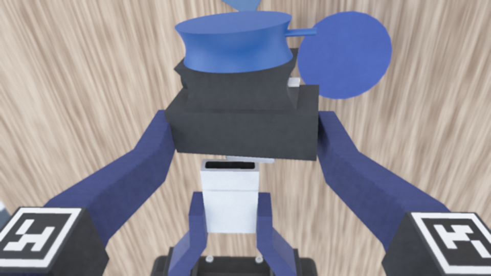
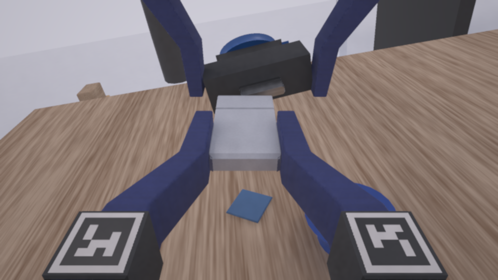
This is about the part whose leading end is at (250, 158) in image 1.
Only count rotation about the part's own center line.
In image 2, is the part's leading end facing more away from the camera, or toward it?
toward
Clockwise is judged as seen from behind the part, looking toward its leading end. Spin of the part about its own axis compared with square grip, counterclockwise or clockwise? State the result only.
clockwise
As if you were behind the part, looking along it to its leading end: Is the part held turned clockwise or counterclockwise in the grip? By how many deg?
clockwise, 12 degrees
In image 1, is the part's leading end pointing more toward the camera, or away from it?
away
